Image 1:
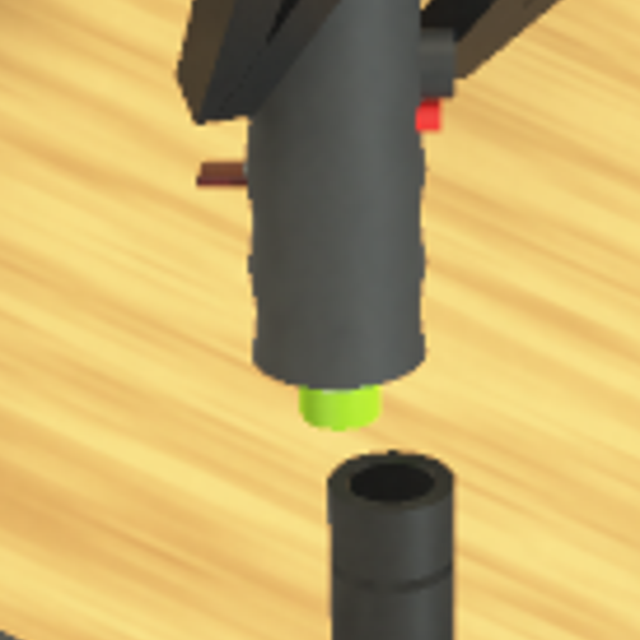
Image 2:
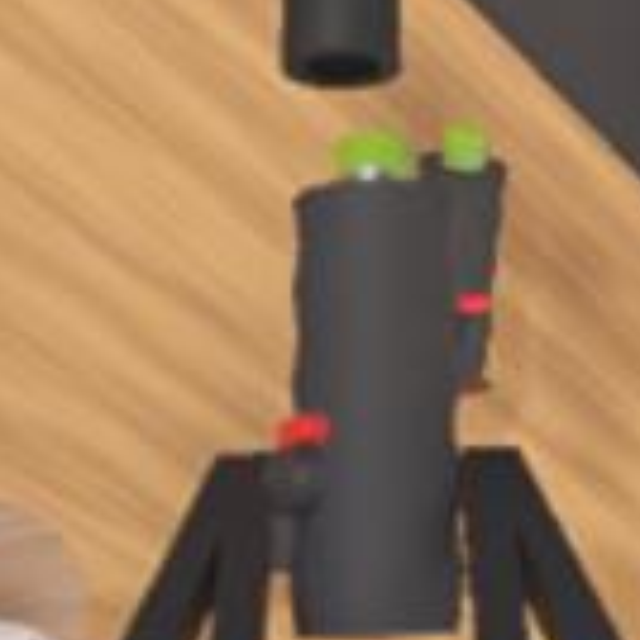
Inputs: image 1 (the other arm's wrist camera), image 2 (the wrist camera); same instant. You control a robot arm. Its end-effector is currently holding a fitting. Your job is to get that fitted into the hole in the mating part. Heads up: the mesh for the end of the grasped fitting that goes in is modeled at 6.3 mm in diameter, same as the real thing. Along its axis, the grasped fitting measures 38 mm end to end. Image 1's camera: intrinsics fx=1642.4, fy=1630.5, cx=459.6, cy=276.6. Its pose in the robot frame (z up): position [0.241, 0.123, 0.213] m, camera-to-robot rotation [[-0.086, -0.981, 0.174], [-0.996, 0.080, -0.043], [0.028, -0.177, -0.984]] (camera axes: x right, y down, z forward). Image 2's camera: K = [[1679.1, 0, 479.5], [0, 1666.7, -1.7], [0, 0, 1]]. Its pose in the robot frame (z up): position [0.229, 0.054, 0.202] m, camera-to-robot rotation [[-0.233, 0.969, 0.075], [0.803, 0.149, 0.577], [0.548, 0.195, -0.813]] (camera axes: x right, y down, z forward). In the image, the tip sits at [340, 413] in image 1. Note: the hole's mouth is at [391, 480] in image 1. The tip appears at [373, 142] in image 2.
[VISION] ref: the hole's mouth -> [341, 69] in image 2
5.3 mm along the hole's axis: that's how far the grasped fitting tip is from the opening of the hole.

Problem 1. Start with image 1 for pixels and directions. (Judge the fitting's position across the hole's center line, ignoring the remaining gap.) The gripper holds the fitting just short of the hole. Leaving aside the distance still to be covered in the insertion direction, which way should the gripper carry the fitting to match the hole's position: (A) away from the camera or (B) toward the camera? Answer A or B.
B
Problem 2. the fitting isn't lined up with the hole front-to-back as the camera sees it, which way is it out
back, away from the camera
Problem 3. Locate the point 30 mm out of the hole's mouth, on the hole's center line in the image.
[388, 105]
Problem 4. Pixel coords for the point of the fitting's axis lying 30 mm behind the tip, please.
[332, 28]
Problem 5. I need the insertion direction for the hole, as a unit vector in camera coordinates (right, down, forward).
[-0.01, 0.93, 0.36]
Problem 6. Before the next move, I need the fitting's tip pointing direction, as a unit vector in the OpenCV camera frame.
[-0.01, 0.93, 0.36]
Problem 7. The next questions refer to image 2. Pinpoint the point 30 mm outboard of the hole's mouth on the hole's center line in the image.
[342, 444]
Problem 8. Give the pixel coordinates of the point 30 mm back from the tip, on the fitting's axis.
[376, 521]
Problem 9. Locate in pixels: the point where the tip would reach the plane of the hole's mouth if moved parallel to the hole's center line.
[372, 83]
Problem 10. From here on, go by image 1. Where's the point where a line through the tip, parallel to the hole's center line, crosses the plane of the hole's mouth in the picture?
[342, 473]
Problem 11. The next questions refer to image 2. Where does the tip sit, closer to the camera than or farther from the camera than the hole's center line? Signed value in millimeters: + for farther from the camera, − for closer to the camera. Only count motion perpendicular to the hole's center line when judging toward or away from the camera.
+3
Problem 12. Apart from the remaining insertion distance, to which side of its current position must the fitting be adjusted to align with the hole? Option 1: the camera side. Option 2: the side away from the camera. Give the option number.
1
